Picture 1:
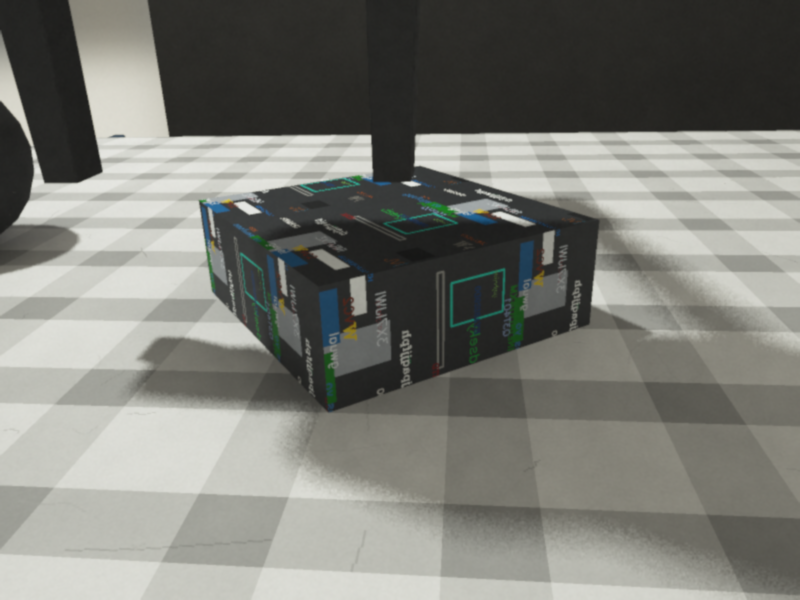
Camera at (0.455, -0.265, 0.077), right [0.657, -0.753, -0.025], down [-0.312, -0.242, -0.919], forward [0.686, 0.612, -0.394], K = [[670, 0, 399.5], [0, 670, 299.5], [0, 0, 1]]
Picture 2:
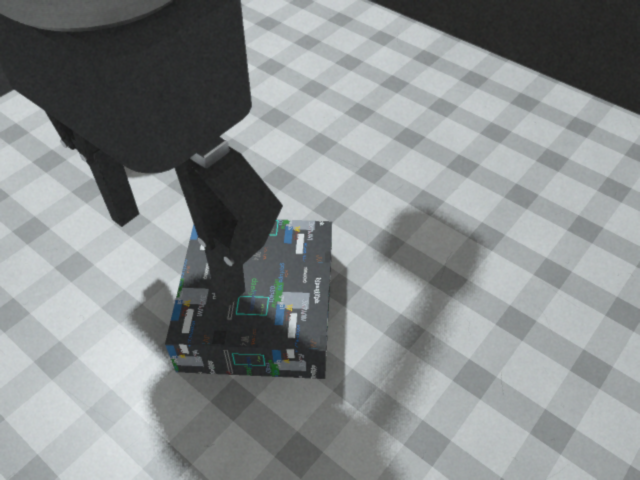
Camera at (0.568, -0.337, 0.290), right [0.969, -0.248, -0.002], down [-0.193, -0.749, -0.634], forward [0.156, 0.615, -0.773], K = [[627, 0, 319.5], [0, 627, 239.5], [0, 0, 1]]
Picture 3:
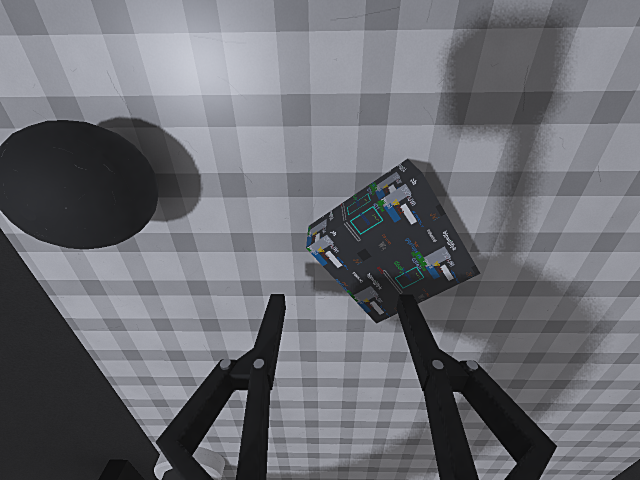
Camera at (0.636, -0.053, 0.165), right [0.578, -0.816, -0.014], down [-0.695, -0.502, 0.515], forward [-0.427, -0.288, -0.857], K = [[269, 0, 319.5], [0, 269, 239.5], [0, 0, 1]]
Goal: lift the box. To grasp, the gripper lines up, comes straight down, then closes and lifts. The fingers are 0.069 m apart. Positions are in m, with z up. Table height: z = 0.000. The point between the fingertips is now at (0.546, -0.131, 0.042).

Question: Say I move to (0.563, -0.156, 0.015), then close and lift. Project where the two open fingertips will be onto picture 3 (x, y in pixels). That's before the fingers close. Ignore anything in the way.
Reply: (333, 275) and (432, 275)

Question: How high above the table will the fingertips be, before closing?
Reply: 0.015 m

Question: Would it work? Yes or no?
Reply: No

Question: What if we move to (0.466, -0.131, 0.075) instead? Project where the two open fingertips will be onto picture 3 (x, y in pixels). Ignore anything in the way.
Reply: (214, 411) and (321, 412)

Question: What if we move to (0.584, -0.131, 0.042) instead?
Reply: (321, 260) and (446, 260)

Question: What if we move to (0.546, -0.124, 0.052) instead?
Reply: (272, 308) and (391, 309)

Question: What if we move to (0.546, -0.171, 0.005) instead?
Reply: (335, 290) and (424, 290)
